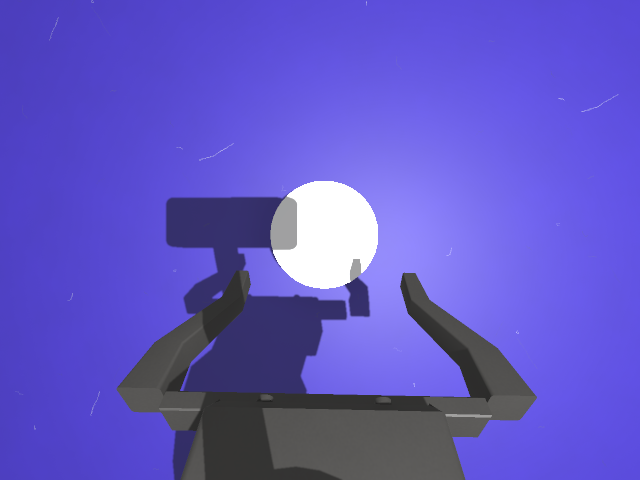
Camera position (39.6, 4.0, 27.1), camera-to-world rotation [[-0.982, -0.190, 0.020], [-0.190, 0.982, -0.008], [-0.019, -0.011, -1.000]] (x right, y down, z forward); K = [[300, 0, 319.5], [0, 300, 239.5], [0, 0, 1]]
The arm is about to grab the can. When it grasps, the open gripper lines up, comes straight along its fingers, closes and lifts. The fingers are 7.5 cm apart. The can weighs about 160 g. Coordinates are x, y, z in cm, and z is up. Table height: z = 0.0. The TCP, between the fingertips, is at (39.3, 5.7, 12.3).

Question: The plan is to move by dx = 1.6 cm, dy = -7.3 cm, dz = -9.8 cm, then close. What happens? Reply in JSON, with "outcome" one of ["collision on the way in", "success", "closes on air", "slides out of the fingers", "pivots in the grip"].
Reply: {"outcome": "slides out of the fingers"}
